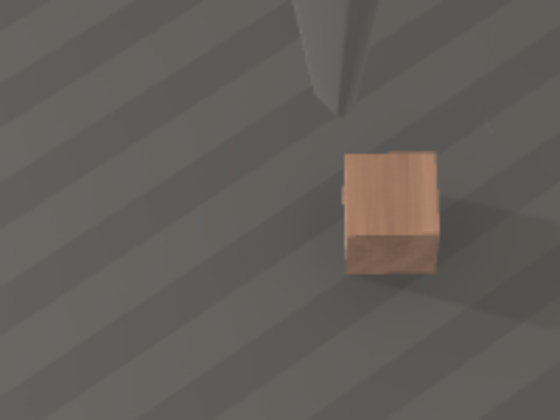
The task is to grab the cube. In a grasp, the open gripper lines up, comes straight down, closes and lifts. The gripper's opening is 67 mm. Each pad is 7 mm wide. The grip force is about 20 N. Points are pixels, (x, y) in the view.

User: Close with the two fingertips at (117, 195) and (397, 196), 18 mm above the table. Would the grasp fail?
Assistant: Yes
